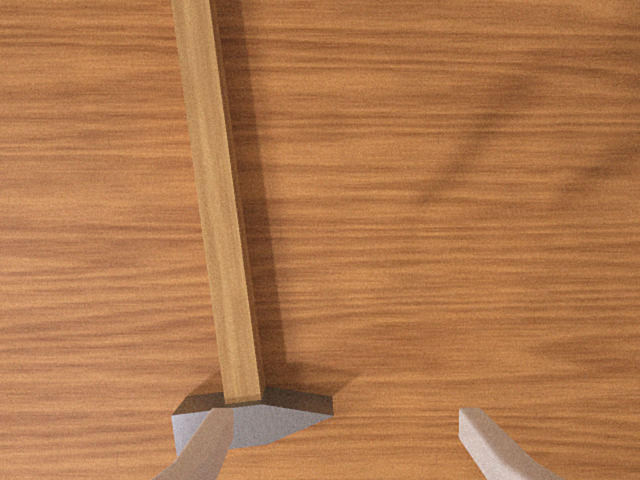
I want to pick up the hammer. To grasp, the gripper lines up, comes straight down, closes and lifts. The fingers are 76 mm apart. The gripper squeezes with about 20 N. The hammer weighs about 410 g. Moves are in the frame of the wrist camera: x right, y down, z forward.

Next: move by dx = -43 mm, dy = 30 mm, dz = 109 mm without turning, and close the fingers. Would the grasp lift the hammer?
Yes

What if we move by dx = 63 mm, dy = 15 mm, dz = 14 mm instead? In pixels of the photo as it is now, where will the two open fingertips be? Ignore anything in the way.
(411, 444) and (612, 444)

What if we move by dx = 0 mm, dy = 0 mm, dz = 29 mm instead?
(250, 388) and (432, 388)
